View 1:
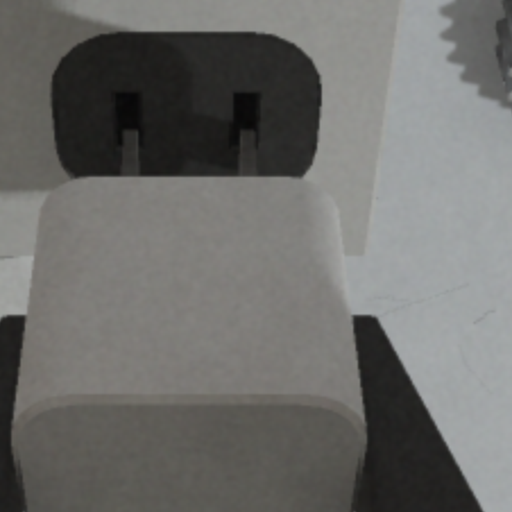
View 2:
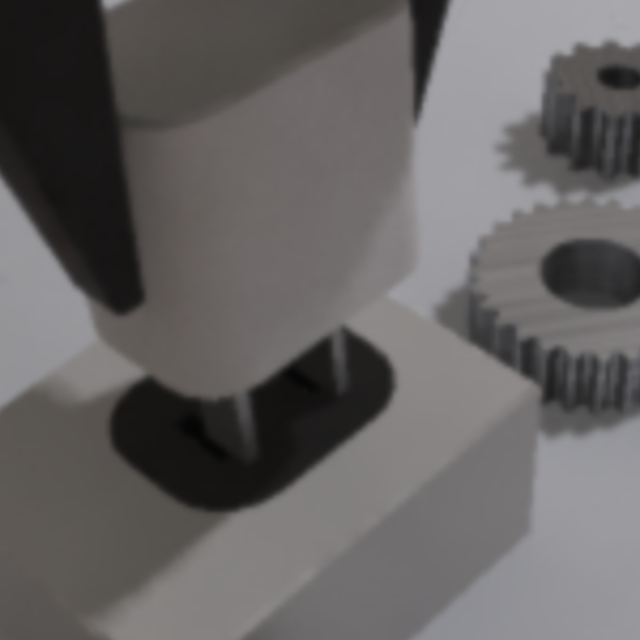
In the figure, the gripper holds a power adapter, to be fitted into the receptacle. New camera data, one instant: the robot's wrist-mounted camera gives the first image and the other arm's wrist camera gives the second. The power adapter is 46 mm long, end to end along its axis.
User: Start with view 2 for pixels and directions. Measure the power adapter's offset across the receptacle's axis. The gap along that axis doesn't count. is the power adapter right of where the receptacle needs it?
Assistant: yes
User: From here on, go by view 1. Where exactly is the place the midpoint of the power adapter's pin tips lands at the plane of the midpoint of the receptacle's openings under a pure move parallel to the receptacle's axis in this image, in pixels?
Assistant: (189, 149)
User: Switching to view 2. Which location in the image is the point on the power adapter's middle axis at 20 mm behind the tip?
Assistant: (254, 262)
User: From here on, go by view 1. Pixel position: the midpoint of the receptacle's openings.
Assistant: (186, 122)
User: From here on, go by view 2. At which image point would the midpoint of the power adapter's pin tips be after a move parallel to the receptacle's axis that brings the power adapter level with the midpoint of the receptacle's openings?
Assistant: (279, 415)
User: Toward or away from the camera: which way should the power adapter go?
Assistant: Away from the camera
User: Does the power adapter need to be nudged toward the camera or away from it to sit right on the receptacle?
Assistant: Away from it
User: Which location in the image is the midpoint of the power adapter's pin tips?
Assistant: (278, 414)
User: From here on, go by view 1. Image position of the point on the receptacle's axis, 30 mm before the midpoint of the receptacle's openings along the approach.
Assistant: (185, 325)
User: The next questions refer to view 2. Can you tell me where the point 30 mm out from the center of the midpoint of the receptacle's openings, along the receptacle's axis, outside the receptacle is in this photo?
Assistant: (219, 168)
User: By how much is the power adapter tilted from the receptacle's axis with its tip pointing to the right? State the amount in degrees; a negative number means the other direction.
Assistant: 1.3
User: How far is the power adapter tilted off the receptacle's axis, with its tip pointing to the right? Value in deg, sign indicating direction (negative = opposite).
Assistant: 1.3
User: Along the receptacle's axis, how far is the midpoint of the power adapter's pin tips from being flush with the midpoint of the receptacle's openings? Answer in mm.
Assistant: 0.3 mm
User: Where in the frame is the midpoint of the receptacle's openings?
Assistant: (252, 400)
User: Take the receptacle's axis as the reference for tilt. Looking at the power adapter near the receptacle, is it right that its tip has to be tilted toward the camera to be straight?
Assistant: No
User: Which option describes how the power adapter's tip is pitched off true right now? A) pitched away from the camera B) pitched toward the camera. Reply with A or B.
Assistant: B
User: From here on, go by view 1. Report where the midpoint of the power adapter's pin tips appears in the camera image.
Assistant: (189, 151)
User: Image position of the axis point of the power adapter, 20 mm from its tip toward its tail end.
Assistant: (189, 274)
